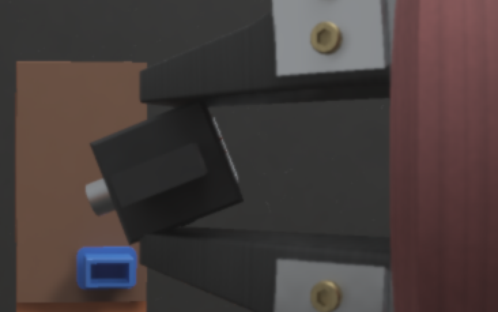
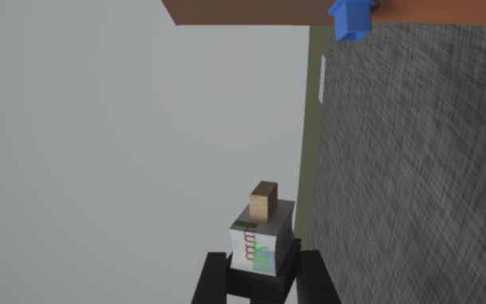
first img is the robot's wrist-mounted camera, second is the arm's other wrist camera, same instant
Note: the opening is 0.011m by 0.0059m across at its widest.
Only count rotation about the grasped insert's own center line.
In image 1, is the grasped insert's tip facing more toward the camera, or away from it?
Away
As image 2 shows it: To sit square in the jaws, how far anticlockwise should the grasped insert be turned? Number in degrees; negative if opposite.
21
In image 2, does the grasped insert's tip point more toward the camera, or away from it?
Toward
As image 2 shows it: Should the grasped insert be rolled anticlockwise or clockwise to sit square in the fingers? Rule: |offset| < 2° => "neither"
Anticlockwise
